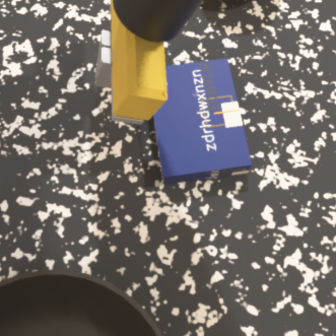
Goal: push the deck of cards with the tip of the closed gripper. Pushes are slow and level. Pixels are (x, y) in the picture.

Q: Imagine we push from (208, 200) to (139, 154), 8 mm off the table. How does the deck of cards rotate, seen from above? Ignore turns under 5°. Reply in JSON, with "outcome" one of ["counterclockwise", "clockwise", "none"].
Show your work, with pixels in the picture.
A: In the picture, it goes mostly left.
The center of mass is at (196, 119).
The push's line passes below the center of mass.
Pushing left, below the center of mass, turns it clockwise.
Answer: {"outcome": "clockwise"}
